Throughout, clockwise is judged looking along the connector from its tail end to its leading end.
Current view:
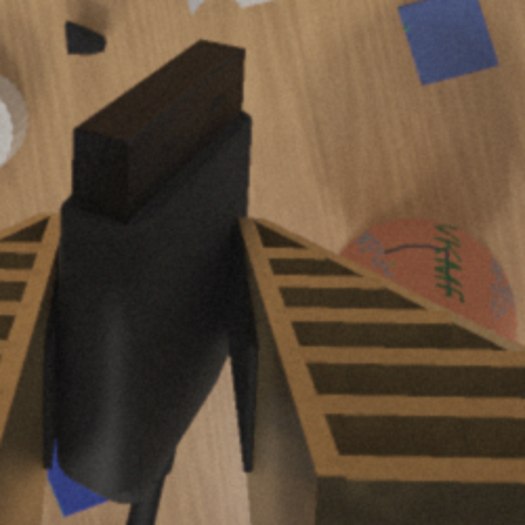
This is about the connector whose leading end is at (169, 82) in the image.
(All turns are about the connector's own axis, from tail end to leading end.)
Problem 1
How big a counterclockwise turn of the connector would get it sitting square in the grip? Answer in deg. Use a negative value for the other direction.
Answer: -28
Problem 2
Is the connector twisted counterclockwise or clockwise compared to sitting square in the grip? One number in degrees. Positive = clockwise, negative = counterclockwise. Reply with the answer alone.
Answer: -28
